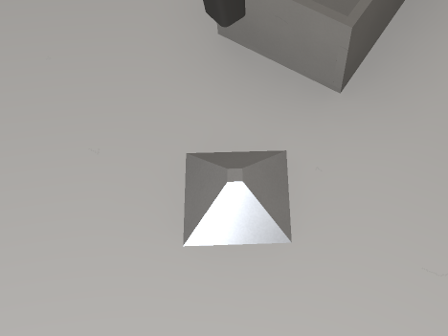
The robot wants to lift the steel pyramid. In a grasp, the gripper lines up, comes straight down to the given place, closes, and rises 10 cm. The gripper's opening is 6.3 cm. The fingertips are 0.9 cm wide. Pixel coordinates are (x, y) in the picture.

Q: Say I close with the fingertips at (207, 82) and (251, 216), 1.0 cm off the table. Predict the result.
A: It slips out of the fingers as they lift.
